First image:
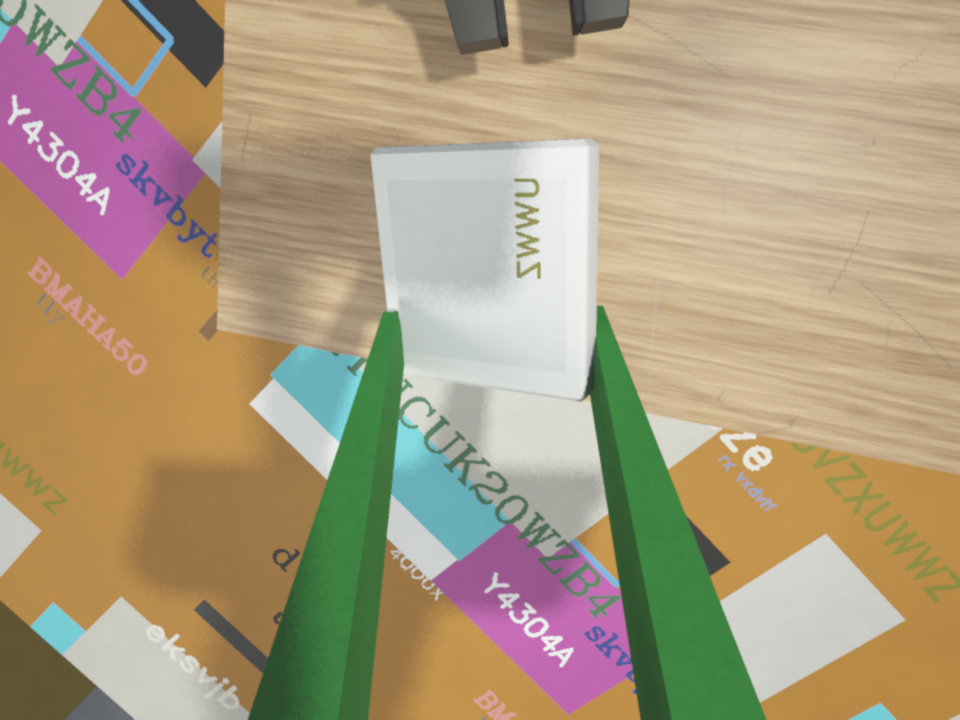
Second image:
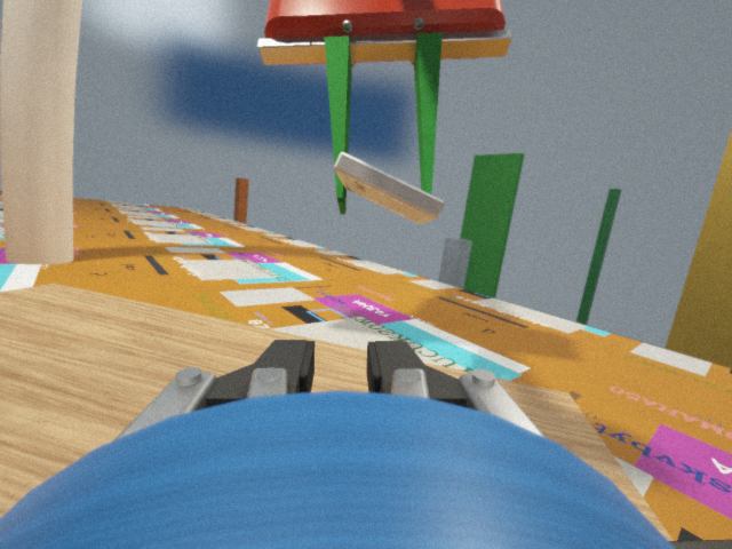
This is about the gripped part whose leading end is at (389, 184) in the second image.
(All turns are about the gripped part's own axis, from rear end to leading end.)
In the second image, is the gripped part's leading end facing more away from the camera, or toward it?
Toward
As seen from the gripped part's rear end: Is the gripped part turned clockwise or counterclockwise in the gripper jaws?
Counterclockwise
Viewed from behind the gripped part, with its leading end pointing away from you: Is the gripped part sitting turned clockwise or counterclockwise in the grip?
Counterclockwise
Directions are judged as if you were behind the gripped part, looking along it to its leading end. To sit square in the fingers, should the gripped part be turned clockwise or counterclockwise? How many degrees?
Clockwise, 26°
